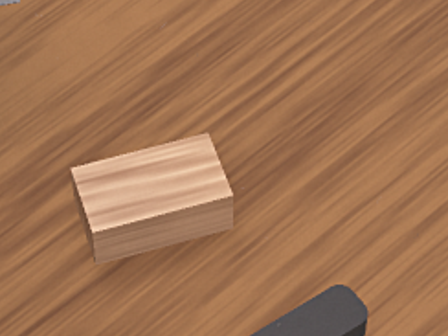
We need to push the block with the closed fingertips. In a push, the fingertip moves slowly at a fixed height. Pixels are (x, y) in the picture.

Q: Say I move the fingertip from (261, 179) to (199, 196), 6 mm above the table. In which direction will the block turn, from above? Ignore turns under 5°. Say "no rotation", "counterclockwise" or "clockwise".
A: no rotation
